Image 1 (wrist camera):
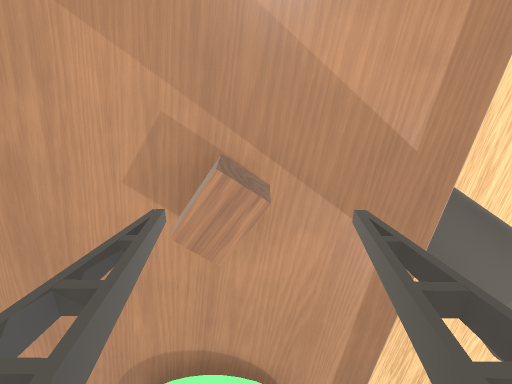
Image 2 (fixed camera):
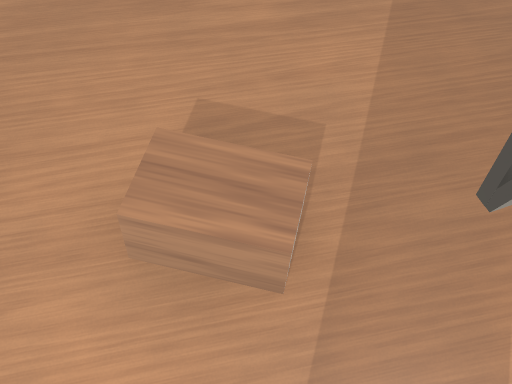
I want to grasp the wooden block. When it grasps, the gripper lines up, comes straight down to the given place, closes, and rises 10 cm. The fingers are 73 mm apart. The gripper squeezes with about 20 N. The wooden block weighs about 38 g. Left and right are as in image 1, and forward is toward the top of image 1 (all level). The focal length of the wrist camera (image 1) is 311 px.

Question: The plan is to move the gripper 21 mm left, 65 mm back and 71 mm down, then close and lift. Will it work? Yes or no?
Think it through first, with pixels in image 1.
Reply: Open fingertips: [175, 248] and [281, 248]
Their height above the table: 18 mm
Way in: clear.
The fingers overlap it by 11 mm from their tips.
They meet a corner or a slope.
That's too steep for friction to hold.
Answer: No

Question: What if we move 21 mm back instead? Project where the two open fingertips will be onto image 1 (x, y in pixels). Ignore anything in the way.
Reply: [171, 260] and [346, 261]

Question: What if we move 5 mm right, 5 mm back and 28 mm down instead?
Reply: [194, 196] and [346, 196]

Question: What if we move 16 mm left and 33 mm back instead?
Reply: [137, 282] and [304, 283]
